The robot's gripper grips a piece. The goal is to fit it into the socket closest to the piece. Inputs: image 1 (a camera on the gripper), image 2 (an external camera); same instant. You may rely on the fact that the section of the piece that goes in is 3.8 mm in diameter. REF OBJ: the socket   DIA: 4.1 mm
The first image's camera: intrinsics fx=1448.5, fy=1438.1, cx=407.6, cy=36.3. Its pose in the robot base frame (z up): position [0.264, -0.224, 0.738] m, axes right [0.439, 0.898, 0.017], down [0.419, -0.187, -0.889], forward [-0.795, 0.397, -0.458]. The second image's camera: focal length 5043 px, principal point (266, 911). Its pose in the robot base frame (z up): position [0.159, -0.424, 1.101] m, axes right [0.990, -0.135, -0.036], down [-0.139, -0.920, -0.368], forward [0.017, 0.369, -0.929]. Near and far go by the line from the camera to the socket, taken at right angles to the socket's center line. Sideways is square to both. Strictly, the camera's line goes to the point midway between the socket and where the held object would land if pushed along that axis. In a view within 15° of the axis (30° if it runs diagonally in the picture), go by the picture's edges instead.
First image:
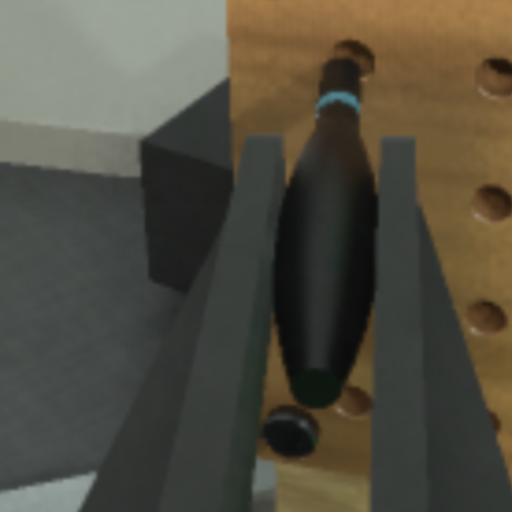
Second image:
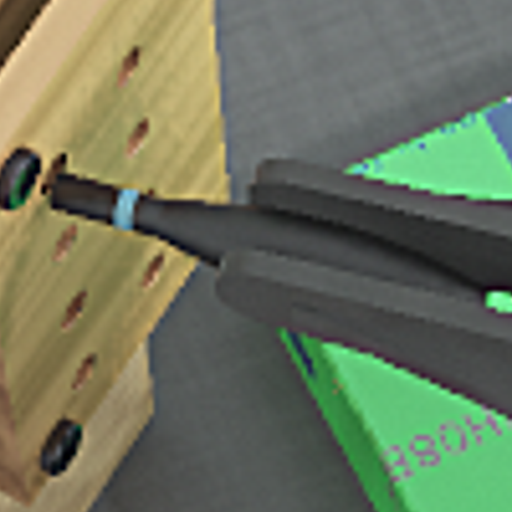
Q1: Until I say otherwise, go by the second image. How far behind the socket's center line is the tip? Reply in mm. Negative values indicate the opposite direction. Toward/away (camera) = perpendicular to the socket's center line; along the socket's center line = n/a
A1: +0.7

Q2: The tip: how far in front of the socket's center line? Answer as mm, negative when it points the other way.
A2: -0.7
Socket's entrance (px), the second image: (54, 174)
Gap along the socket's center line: 0.6 mm
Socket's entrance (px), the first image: (352, 60)
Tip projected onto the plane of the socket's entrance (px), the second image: (50, 187)
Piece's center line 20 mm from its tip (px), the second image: (251, 243)
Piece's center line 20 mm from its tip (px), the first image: (332, 192)

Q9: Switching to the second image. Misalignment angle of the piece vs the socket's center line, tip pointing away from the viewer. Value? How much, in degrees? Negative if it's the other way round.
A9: -5

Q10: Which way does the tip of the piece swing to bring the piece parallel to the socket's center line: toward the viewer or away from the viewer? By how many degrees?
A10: 5° away
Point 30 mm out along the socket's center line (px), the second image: (320, 311)
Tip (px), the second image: (55, 190)
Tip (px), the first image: (341, 73)
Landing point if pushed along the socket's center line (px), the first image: (343, 71)
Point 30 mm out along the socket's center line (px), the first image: (249, 243)
